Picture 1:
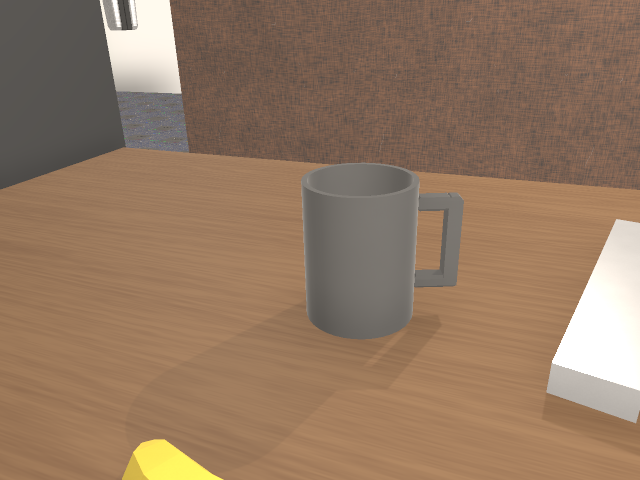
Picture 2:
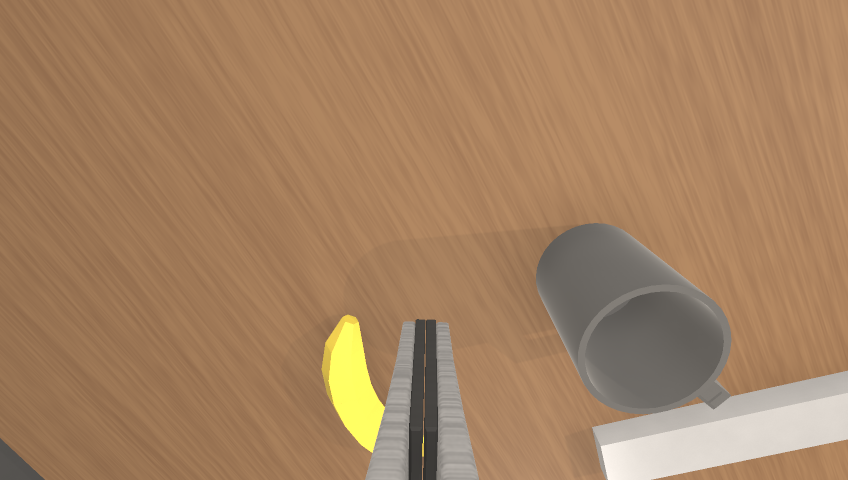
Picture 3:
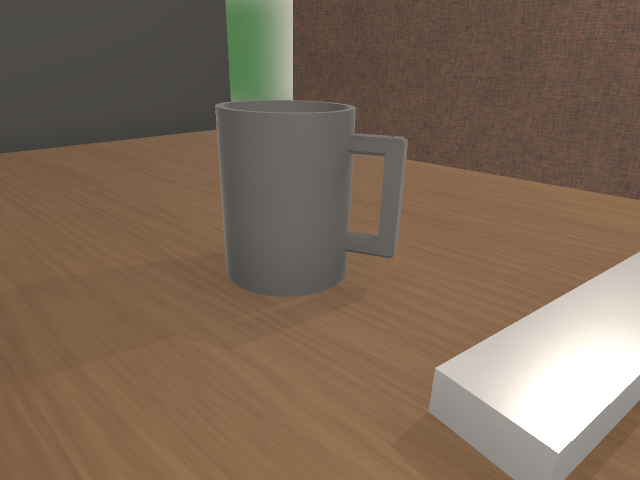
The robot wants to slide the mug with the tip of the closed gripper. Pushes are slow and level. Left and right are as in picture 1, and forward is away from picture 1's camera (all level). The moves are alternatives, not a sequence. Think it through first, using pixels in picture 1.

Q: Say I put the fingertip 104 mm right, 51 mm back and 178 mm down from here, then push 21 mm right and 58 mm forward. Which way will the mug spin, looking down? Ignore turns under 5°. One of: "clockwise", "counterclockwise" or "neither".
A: Center of mass: (369, 255)
Path: (334, 370) to (363, 314)
Looking along the push, its line passes 1 mm right of the center of mass.
That leaves almost no lever to turn it.
Answer: neither

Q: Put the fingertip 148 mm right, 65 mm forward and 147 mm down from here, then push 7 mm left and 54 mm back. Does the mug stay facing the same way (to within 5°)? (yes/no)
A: Center of mass: (369, 255)
Path: (388, 234) to (388, 268)
Looking along the push, its line passes 13 mm left of the center of mass.
Pushing on the left turns it clockwise.
Answer: no

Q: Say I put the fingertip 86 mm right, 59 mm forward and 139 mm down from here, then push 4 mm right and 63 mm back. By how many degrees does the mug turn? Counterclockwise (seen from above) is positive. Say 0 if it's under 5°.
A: Center of mass: (369, 255)
Path: (304, 230) to (308, 270)
Looking along the push, its line passes 41 mm right of the center of mass.
Pushing on the right turns it counterclockwise.
Answer: 39

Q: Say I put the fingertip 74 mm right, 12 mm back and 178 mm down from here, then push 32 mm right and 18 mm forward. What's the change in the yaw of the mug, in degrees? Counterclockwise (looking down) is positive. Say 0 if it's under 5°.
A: Center of mass: (369, 255)
Path: (285, 332) to (334, 315)
The line of the push goes through the center of mass.
That leaves almost no lever to turn it.
Answer: 0
